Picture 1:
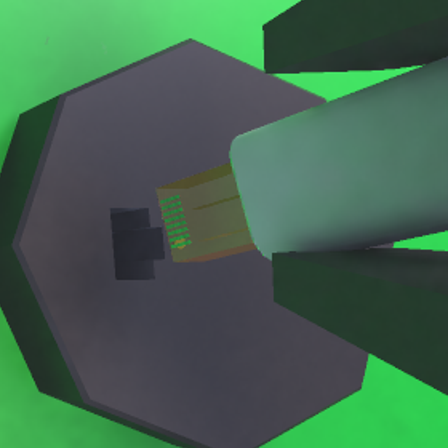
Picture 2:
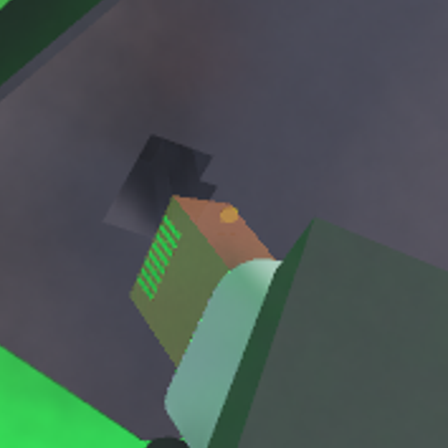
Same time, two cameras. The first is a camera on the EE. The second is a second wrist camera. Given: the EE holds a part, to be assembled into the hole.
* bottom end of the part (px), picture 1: [178, 225]
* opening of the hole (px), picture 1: [132, 243]
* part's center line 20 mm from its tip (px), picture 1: [303, 188]
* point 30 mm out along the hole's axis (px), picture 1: [265, 229]
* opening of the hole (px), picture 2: [157, 189]
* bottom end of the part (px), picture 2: [178, 248]
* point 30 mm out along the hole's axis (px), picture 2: [189, 390]
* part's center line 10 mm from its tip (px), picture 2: [222, 308]
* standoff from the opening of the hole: 12.3 mm
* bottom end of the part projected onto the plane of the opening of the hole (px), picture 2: [166, 174]
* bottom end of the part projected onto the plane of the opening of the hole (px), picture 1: [131, 231]
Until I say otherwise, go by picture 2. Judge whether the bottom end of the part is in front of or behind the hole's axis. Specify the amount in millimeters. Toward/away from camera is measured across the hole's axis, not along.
1.7 mm in front
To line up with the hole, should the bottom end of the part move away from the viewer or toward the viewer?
away
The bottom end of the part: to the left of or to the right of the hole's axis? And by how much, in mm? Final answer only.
1.2 mm right
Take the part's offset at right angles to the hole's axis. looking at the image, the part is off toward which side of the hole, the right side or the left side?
the right side
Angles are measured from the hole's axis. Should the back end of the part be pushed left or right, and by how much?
Left, 17.9°
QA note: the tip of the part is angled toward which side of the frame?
Left
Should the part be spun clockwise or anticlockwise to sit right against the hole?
clockwise
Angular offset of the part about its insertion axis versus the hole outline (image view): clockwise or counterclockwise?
counterclockwise
